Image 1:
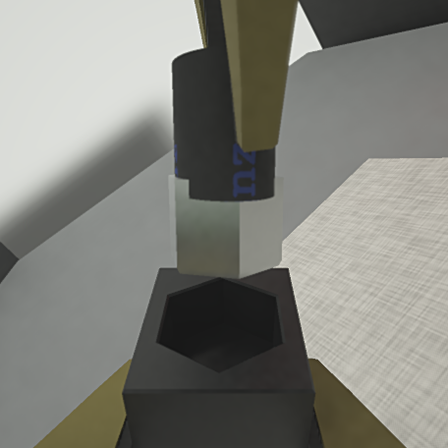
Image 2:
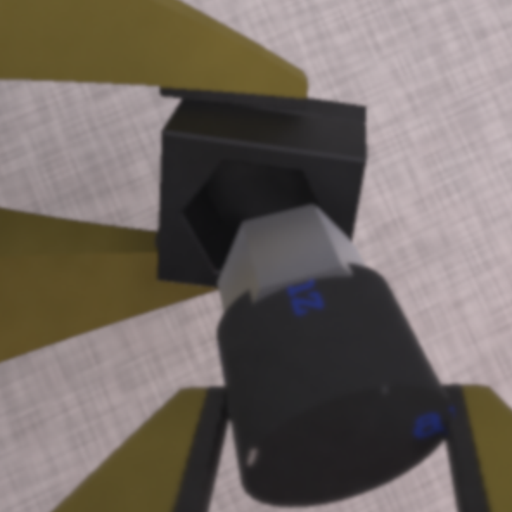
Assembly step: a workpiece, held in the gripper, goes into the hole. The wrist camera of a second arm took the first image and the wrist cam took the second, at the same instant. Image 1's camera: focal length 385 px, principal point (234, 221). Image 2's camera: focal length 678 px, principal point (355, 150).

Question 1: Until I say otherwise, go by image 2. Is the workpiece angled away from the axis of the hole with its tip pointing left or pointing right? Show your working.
Tip at (286, 260)
30 mm back along its center line: (339, 414)
If it were straight, that would be at (261, 414)
The difference has a component of 77.7 px right
At about 8.7 px/mm, that's 77.7 / 8.7 = 8.9 mm
Its tail end leans asin(8.9 / 30) = 17° that way, so its tip points left
Final answer: Left
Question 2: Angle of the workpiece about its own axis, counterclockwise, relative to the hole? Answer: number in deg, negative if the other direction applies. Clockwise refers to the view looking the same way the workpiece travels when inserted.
15
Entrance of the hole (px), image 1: (221, 316)
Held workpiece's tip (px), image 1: (224, 261)
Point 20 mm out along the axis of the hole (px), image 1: (219, 220)
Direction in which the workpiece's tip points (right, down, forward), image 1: [0.00, 0.98, 0.19]
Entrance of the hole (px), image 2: (256, 223)
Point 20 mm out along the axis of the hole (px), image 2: (236, 302)
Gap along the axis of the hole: 8.3 mm
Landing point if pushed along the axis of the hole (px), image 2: (291, 230)
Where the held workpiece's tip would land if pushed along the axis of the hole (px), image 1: (224, 296)
